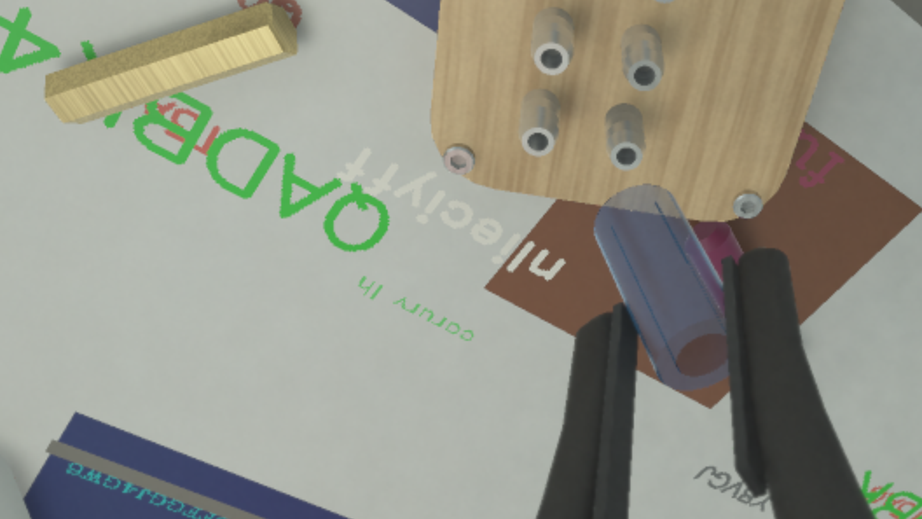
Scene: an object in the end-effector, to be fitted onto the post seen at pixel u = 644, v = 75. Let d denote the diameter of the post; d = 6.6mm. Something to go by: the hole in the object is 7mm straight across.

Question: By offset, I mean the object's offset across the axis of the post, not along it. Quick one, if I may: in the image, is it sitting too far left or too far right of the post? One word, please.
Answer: left
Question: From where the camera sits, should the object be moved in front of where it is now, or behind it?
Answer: in front
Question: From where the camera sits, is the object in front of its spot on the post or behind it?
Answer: behind
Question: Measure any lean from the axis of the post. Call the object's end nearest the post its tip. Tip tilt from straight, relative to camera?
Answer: 8° toward the camera.
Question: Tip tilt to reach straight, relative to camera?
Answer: 8° away from the camera.
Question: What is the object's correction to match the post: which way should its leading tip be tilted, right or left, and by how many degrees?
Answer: Right, 15 degrees
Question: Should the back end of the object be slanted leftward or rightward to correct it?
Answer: It should be slanted leftward.
